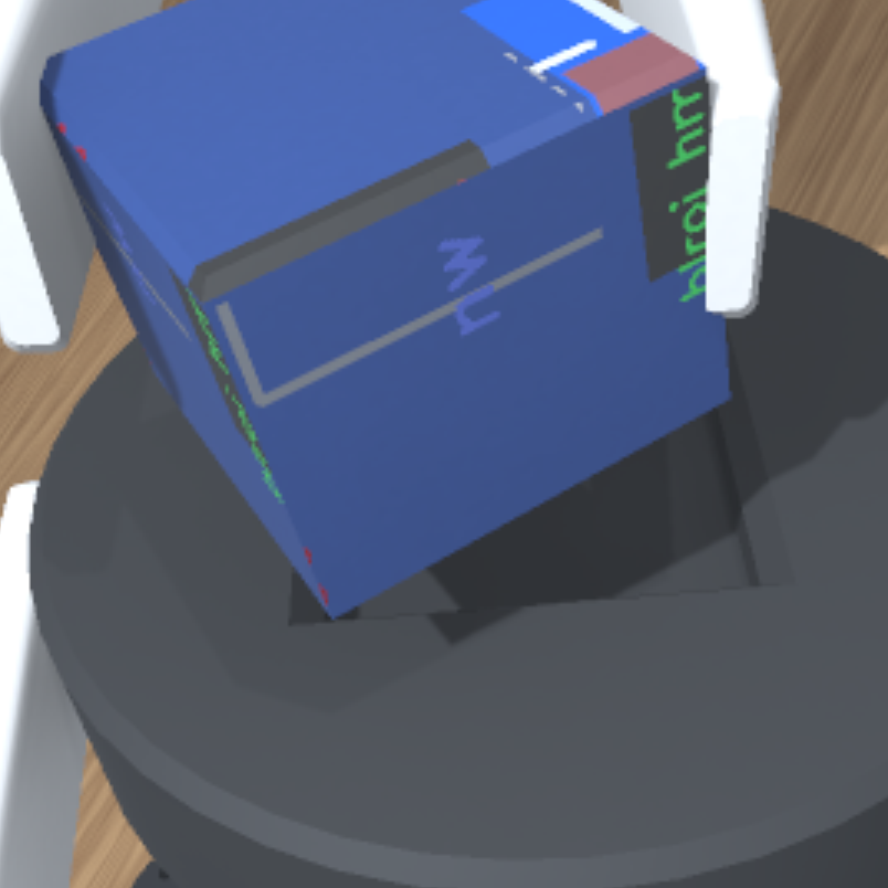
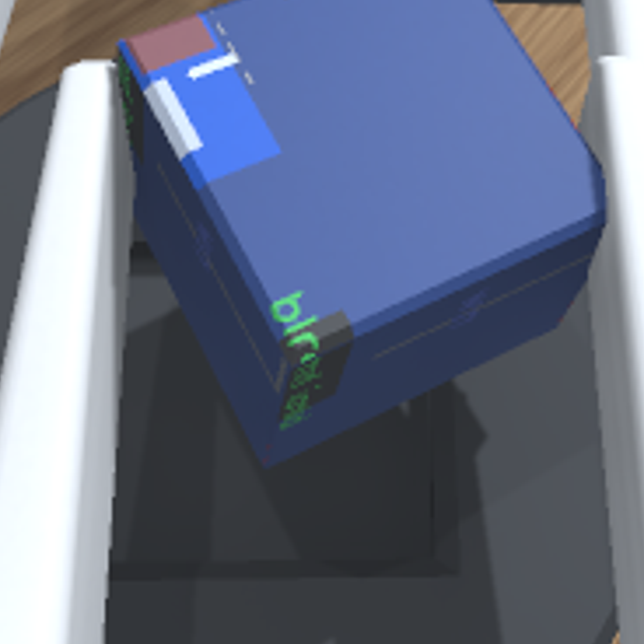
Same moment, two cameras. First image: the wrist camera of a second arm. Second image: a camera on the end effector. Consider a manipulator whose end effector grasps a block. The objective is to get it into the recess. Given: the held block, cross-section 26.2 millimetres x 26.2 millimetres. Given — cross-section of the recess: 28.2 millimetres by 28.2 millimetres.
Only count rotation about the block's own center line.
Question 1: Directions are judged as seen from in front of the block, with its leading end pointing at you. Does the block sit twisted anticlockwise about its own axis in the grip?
no
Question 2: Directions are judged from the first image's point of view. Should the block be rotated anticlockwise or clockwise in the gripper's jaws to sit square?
clockwise
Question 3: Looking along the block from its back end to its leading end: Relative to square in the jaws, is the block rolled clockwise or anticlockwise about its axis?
anticlockwise
